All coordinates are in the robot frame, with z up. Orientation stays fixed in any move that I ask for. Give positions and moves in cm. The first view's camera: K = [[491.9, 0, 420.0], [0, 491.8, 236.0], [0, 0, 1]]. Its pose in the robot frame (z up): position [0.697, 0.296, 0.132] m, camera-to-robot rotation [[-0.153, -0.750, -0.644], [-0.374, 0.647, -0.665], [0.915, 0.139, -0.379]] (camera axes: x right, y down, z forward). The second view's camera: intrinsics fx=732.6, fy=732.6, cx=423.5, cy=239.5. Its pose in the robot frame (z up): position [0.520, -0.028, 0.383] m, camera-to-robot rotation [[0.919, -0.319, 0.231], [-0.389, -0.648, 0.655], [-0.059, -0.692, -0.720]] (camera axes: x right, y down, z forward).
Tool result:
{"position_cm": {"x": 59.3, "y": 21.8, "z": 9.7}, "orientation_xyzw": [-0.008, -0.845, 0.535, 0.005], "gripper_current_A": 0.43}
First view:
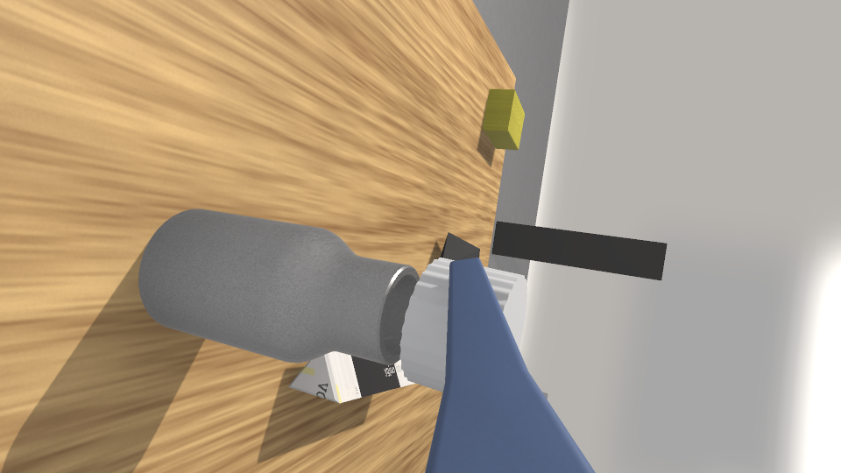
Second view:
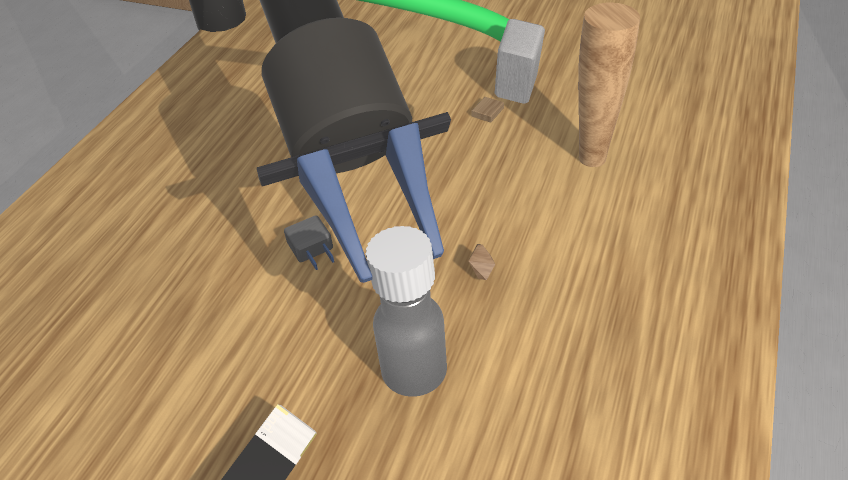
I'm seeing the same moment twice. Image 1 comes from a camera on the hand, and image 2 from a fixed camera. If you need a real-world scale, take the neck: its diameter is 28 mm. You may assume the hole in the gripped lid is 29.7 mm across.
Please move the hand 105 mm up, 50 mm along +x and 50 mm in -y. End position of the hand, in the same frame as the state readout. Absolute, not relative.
{"x": 64.3, "y": 16.8, "z": 20.2}
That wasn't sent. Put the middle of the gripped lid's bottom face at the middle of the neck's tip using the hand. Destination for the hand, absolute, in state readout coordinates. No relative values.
{"x": 59.3, "y": 21.9, "z": 8.9}
